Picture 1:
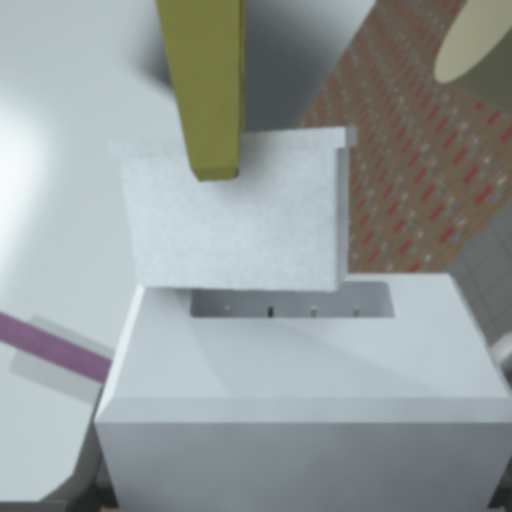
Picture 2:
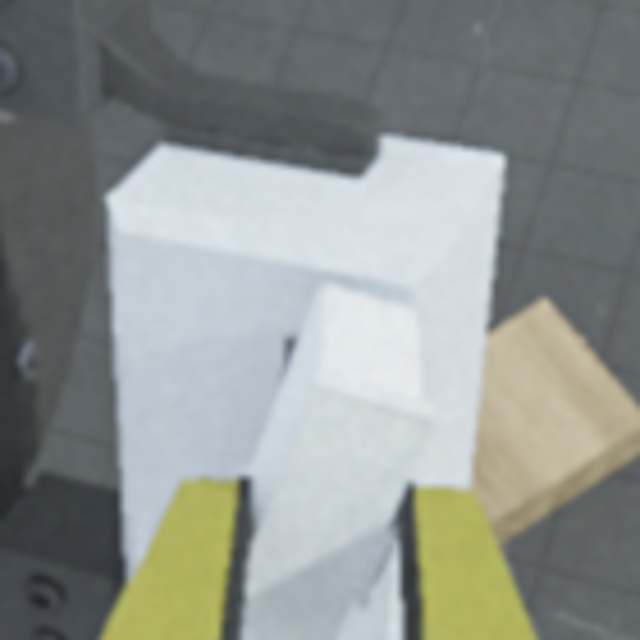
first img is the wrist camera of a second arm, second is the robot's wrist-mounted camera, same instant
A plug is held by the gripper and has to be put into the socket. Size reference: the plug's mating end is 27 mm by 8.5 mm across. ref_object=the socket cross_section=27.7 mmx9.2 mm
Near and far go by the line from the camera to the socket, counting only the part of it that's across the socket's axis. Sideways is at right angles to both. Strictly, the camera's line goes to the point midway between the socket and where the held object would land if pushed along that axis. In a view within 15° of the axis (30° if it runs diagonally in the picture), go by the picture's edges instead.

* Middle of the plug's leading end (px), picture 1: [242, 281]
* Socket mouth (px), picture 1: [292, 298]
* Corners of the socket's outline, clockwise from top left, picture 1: [194, 281], [387, 281], [399, 318], [188, 318]
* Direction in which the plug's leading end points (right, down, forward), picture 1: [0.06, 0.91, 0.42]
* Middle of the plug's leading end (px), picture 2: [317, 427]
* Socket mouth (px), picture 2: [328, 473]
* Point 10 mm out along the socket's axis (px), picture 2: [291, 539]
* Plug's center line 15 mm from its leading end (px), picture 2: [313, 530]
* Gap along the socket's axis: 2.9 mm
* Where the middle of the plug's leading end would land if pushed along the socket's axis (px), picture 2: [328, 410]
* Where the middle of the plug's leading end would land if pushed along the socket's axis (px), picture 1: [242, 299]

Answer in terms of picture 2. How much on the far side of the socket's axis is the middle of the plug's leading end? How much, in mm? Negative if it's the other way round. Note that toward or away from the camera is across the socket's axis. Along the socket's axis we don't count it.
-6.2

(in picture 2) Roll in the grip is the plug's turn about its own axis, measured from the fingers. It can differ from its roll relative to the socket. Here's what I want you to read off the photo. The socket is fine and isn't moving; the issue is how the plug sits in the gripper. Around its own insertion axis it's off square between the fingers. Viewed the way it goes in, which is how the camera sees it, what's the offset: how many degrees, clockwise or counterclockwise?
17 degrees clockwise

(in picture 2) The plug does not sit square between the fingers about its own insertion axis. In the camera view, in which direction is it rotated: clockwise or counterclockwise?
Clockwise

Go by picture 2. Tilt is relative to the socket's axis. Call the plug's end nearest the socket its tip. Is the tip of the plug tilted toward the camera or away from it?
away

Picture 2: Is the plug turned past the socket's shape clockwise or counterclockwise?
clockwise

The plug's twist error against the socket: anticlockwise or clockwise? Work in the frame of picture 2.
The twist error is clockwise.

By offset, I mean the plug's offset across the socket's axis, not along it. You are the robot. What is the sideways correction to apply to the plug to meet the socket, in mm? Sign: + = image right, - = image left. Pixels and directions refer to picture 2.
+2.8 mm

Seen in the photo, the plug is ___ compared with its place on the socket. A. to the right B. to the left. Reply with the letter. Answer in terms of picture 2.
B

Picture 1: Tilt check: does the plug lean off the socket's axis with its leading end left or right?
Right

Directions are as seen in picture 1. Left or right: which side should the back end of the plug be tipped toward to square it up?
Right
